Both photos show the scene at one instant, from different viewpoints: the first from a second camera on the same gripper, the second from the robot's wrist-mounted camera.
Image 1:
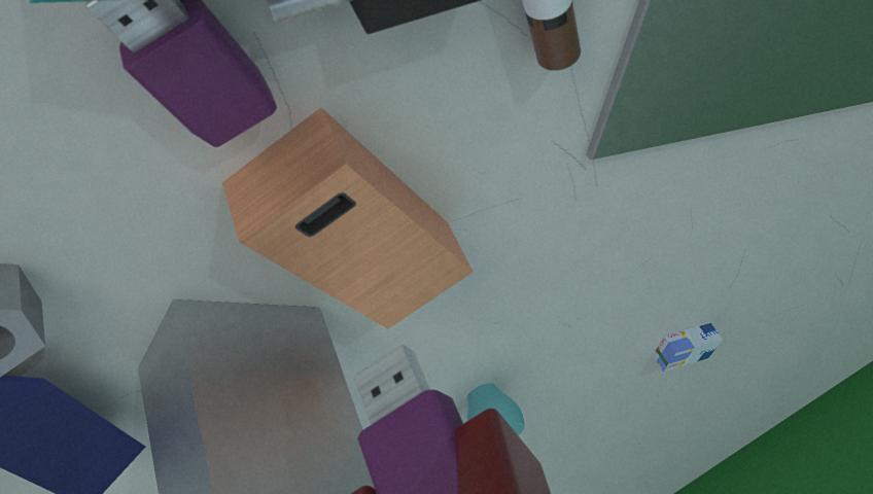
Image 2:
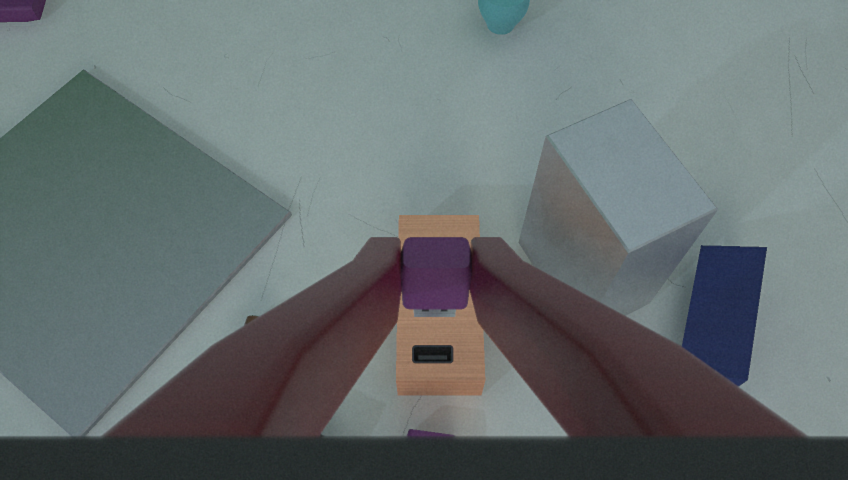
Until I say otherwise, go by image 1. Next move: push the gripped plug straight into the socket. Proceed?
Yes. It's lined up and straight, so push it straight in.
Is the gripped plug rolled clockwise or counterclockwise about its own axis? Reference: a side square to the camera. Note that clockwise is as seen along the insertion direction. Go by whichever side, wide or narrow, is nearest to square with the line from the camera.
counterclockwise
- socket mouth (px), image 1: (325, 215)
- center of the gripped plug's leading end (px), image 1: (383, 362)
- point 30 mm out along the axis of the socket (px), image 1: (367, 321)
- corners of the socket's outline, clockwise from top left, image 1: (297, 226), (341, 194), (354, 204), (310, 235)
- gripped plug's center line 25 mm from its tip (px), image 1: (429, 480)
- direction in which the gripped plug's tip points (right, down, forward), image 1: [-0.36, -0.74, 0.57]
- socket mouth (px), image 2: (432, 354)
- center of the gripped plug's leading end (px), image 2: (434, 310)
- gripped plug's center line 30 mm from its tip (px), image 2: (436, 266)
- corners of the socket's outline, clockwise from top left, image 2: (414, 346), (451, 346), (451, 361), (414, 361)
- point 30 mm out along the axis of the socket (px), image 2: (433, 323)
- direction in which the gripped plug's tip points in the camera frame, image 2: [0.00, 0.45, 0.89]
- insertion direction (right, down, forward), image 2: [0.00, 0.45, 0.89]
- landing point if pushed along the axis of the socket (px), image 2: (433, 353)
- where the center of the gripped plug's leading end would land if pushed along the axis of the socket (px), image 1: (326, 215)
